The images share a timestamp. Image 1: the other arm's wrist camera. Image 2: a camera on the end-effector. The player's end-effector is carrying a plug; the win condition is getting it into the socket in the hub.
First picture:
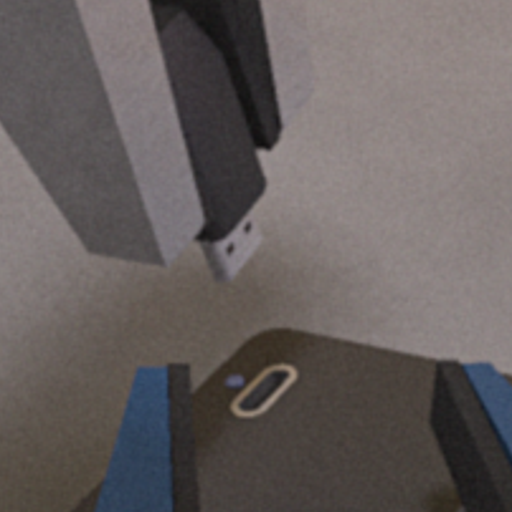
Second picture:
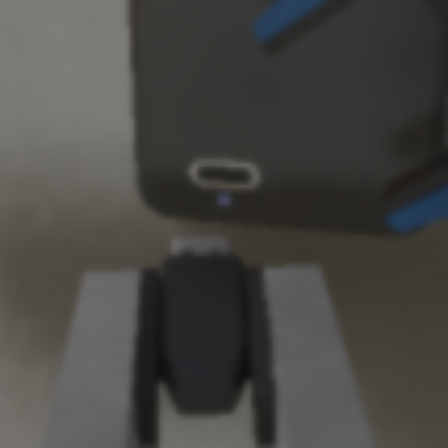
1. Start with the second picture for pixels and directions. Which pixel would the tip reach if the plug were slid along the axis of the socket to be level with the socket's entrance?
[220, 173]
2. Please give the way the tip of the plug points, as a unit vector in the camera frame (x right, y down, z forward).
[-0.01, -0.47, 0.88]
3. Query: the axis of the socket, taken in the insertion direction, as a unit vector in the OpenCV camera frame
[0.16, -0.46, 0.87]
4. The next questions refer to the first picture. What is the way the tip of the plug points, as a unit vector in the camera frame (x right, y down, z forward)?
[0.32, 0.69, 0.65]
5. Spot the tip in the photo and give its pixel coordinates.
[238, 260]
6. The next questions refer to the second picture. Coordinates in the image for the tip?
[201, 243]
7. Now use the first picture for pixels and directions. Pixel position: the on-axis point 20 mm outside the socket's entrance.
[229, 246]
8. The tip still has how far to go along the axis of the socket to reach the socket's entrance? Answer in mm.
17.8 mm
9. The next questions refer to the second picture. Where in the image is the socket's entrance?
[224, 174]
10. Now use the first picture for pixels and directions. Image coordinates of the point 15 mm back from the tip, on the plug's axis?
[195, 149]
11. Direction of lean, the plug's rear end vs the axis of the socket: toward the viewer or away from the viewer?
Toward
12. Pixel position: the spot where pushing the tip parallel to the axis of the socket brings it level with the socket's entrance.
[268, 387]
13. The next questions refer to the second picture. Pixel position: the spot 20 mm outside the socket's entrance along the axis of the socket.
[204, 254]
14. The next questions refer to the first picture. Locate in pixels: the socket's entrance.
[264, 390]
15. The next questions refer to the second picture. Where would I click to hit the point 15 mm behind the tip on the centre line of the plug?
[203, 316]
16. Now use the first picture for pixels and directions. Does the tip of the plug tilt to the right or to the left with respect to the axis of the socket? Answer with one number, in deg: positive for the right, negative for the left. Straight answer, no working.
+7
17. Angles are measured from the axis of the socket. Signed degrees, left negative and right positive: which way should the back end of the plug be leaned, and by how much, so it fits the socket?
+7°
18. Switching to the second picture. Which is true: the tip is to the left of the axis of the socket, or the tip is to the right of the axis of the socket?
Left
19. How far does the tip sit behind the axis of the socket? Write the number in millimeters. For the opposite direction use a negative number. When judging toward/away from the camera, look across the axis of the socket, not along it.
0.0
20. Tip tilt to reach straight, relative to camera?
2° toward the camera.
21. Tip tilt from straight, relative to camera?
2° away from the camera.
